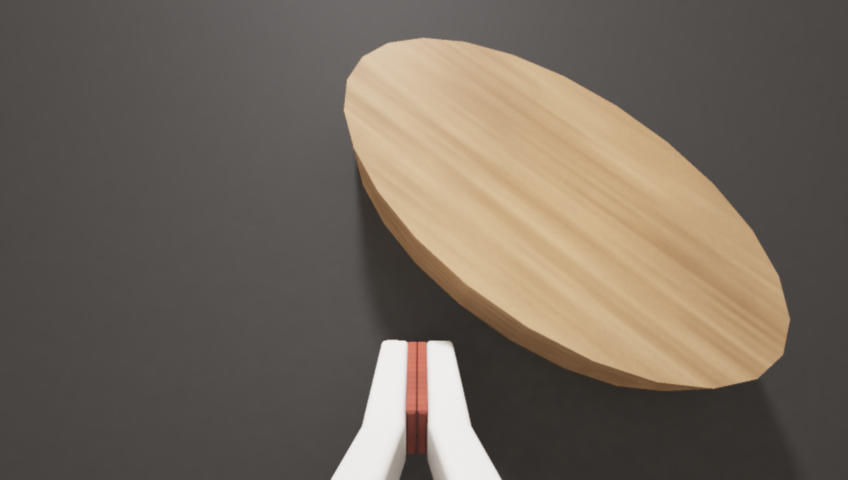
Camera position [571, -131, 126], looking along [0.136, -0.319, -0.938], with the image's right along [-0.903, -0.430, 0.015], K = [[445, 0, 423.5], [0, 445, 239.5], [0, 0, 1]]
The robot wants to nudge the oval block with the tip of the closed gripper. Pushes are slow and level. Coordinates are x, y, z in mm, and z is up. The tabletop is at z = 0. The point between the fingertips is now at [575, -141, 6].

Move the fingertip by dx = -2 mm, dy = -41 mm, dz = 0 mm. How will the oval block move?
It slides, and turns clockwise by about 5° (seen from above).
